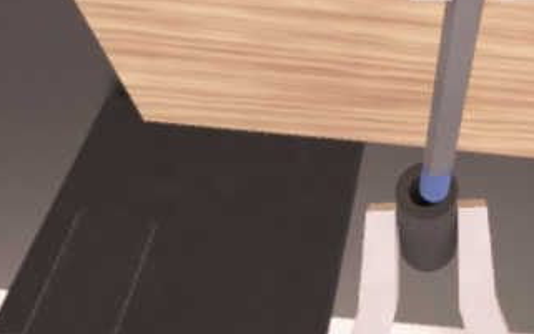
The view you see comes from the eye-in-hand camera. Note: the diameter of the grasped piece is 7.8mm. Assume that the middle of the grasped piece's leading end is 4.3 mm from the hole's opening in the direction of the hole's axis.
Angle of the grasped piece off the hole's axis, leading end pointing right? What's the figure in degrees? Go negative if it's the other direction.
-6
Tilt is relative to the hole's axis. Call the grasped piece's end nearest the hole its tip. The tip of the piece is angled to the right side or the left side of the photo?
It is angled to the left side.
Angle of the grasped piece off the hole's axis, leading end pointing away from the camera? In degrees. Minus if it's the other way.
+1
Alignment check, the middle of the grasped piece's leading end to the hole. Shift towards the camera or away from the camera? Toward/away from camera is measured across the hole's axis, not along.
away
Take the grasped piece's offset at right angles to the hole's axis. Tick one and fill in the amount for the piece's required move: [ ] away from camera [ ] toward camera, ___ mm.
Away from camera, 2.7 mm
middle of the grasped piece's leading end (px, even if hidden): (433, 189)
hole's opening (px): (426, 189)
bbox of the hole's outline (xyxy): [409, 173, 443, 206]
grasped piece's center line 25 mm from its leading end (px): (442, 136)
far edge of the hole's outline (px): (426, 173)
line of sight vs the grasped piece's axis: 30 degrees
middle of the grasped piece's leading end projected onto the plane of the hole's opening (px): (434, 198)
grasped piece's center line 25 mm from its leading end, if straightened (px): (432, 134)
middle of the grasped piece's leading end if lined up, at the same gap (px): (426, 181)
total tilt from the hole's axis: 6 degrees
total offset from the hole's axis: 3.4 mm
